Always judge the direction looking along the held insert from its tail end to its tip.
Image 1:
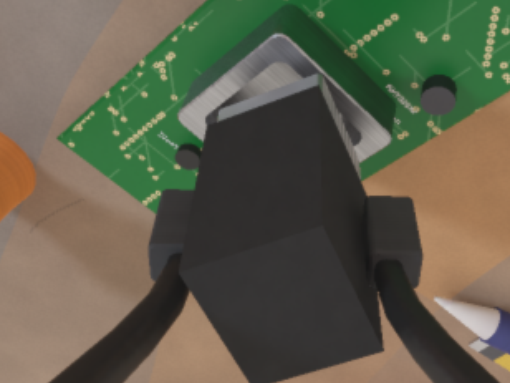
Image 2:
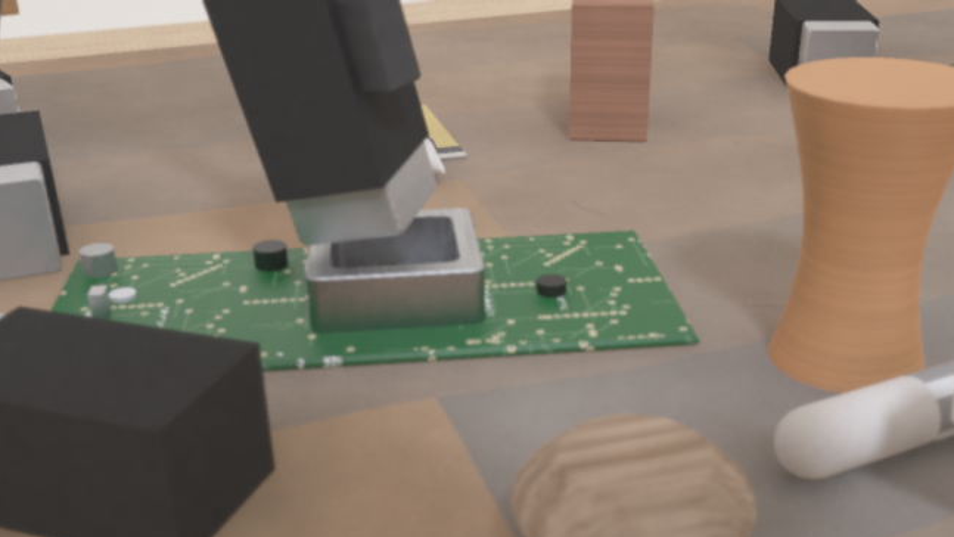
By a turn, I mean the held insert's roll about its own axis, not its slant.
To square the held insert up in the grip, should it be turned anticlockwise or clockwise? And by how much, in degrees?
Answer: Clockwise, 24 deg
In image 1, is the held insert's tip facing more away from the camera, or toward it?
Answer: Away
